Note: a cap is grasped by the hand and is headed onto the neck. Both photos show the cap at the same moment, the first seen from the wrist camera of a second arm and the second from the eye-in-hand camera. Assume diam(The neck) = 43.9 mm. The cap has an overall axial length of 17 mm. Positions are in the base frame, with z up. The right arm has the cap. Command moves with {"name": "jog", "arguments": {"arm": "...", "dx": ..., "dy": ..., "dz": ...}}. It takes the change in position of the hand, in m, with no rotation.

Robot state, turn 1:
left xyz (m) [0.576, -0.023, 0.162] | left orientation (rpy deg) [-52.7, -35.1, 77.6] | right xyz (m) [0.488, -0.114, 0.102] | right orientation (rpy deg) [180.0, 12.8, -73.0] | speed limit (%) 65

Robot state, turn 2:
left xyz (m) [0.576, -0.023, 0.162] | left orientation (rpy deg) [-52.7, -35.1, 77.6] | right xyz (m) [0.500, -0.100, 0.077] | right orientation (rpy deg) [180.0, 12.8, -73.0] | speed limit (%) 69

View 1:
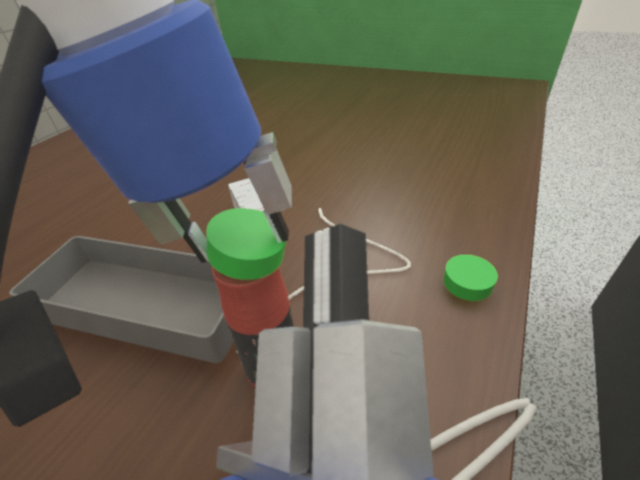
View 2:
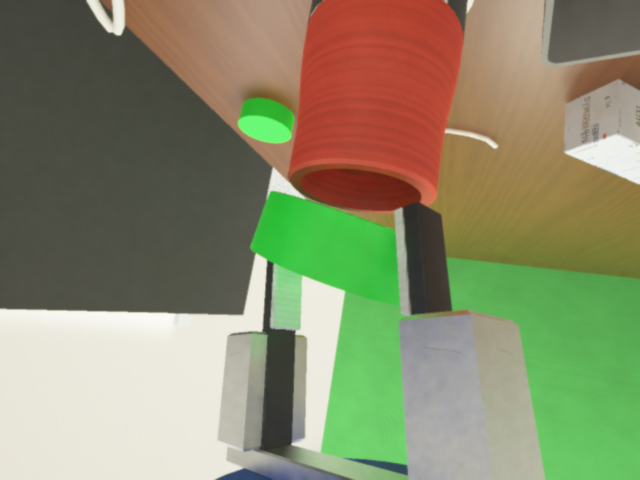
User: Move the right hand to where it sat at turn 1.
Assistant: {"name": "jog", "arguments": {"arm": "right", "dx": -0.012, "dy": -0.014, "dz": 0.025}}
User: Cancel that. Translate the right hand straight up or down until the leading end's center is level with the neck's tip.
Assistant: {"name": "jog", "arguments": {"arm": "right", "dx": 0.000, "dy": 0.000, "dz": -0.008}}
